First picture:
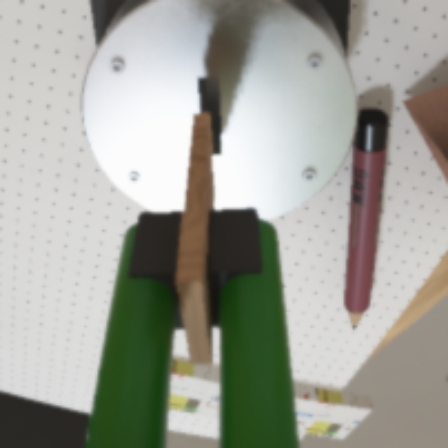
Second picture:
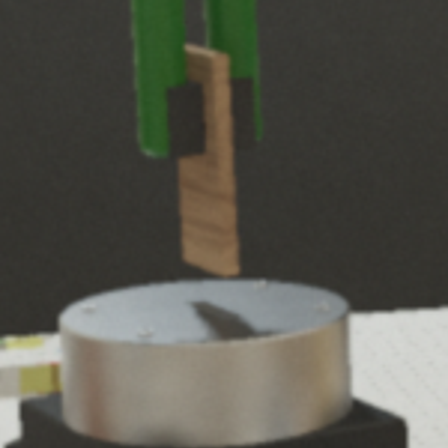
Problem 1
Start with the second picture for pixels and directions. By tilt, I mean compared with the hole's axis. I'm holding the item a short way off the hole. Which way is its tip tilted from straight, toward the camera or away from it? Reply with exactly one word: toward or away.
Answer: away
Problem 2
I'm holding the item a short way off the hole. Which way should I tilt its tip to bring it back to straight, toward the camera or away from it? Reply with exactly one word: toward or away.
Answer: toward
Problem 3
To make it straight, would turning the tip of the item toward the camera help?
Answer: Yes
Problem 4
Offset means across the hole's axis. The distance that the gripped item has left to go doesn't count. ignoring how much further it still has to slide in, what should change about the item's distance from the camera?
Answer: make it closer
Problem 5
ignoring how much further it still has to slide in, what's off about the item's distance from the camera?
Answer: it's too far
